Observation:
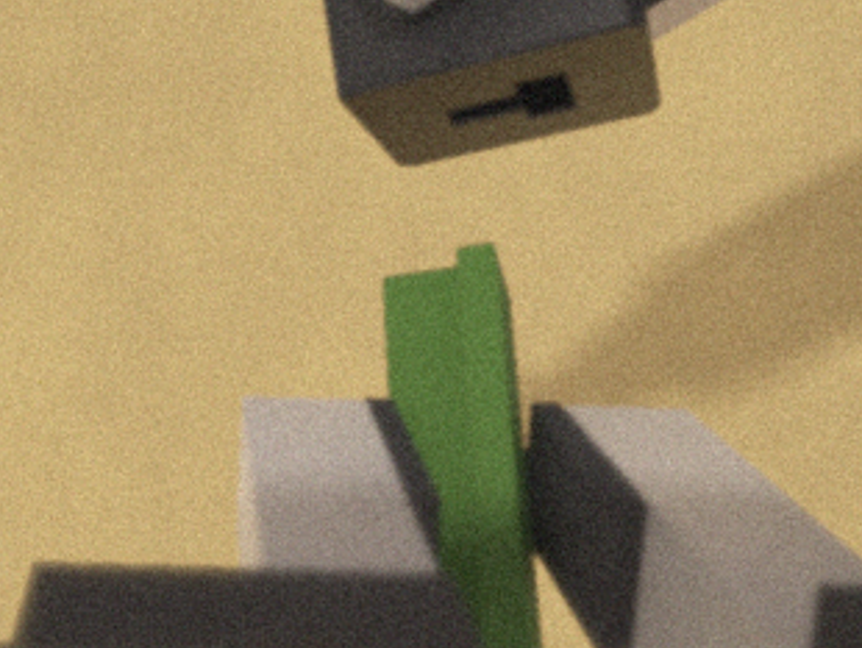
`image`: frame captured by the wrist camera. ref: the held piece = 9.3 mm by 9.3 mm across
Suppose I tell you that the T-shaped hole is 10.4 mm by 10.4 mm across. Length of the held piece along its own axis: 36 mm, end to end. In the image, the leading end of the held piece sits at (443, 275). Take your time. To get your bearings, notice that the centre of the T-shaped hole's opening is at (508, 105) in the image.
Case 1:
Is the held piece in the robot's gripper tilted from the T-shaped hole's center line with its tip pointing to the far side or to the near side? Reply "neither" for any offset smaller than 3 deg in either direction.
Far side

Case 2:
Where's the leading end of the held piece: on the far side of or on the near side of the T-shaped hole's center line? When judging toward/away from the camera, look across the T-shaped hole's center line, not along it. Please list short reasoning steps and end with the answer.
Tip at (443, 275), T-shaped hole at (508, 105)
Gap along the axis ≈ 15.7 mm
Pushed straight in, it lands at (413, 89)
Its miss has a component of 34.5 px to the near side
Scale that way ≈ 3.77 px/mm
Offset = 34.5 / 3.77 = 9.2 mm
So: Near side

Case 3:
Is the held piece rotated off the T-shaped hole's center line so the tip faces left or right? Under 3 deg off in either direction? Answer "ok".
Right

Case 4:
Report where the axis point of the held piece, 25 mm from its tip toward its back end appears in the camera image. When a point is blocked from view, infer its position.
(465, 582)

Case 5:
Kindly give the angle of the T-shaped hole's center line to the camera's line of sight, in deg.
72 deg

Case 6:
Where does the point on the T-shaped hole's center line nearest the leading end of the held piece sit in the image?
(539, 281)
